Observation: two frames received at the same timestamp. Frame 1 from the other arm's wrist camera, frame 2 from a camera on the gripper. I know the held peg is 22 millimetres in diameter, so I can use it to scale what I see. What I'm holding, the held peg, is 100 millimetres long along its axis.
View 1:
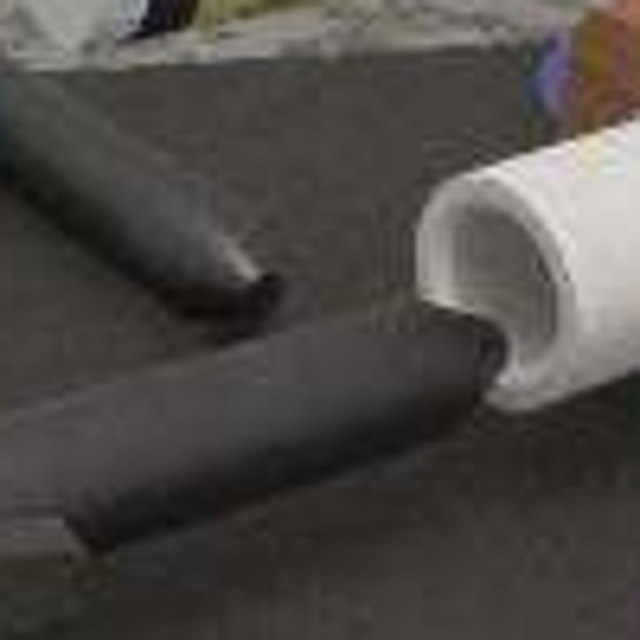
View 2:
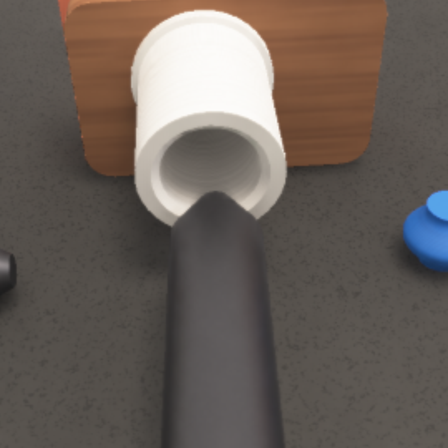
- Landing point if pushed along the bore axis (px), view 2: [215, 204]
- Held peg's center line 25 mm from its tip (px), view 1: [356, 389]
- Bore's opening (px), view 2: [210, 176]
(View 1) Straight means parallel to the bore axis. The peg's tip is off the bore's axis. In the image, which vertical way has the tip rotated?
Down
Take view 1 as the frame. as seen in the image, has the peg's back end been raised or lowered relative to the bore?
it's been raised.
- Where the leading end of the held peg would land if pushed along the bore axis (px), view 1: [492, 346]
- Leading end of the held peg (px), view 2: [215, 205]
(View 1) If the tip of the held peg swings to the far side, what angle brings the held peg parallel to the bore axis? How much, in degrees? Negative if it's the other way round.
1
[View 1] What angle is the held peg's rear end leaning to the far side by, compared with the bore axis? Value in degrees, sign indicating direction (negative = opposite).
1
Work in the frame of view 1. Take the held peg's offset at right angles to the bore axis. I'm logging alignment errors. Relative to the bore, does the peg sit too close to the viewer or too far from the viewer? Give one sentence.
It sits too far from the viewer.
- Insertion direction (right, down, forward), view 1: [0.79, -0.29, 0.54]
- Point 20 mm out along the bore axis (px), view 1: [389, 330]
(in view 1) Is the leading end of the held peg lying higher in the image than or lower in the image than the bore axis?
Lower
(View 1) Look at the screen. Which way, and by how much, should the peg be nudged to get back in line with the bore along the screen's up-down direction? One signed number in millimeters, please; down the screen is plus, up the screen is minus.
-7 mm
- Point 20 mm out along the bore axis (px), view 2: [215, 231]
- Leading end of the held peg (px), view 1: [490, 347]
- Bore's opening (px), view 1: [493, 294]
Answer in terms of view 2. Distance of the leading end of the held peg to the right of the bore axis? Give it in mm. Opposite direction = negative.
0
